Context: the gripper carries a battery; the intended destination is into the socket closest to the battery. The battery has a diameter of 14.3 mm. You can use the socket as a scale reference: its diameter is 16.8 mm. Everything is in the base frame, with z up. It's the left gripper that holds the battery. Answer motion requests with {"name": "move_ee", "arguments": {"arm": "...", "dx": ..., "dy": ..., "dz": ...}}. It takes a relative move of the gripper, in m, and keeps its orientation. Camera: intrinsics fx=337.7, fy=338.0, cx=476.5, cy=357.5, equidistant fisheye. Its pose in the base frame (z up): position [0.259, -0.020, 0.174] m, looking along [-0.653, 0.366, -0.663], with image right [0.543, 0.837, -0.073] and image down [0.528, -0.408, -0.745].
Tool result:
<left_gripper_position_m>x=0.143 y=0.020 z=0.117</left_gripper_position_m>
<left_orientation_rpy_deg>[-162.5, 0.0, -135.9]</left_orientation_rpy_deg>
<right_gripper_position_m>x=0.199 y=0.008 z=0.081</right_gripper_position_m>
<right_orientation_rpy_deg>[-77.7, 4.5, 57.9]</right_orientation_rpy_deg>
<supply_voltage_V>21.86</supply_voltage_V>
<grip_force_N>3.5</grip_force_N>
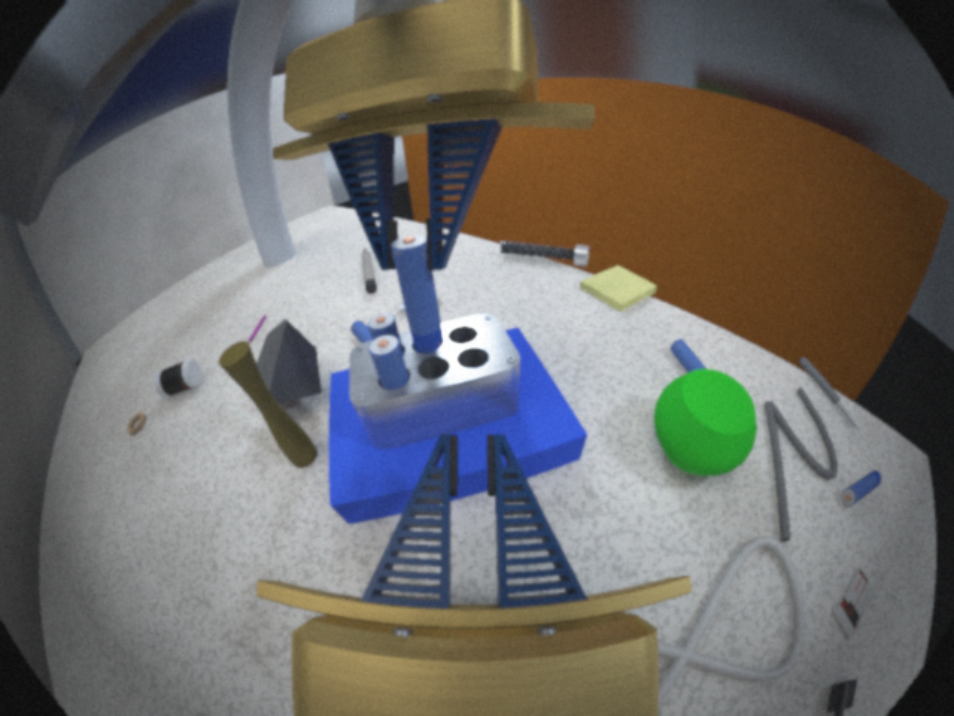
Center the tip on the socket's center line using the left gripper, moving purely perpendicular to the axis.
{"name": "move_ee", "arguments": {"arm": "left", "dx": 0.000, "dy": 0.000, "dz": 0.000}}
